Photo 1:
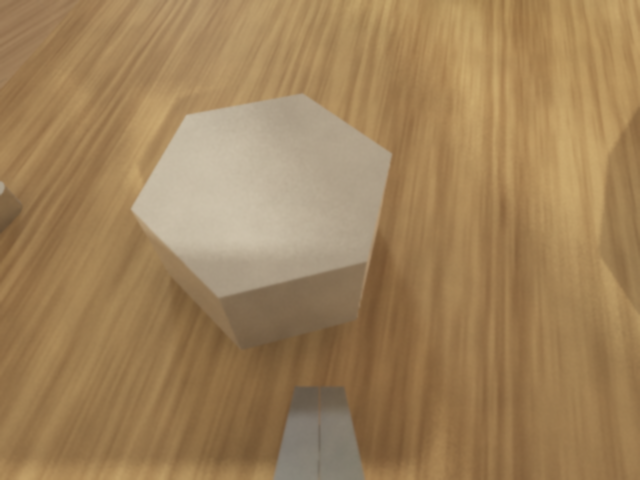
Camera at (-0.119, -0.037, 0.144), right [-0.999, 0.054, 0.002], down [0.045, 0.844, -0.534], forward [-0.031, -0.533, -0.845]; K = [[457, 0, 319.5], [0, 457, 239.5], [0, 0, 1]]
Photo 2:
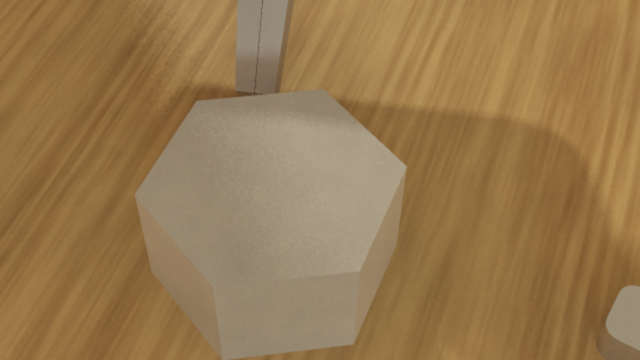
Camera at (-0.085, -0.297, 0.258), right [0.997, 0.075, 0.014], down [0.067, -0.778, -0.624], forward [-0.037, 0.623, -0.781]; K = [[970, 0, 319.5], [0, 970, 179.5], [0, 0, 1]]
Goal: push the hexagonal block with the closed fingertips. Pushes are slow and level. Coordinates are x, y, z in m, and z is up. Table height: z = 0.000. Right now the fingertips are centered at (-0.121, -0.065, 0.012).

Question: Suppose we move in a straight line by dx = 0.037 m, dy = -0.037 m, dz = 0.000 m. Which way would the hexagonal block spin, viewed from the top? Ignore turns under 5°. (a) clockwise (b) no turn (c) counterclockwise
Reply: a
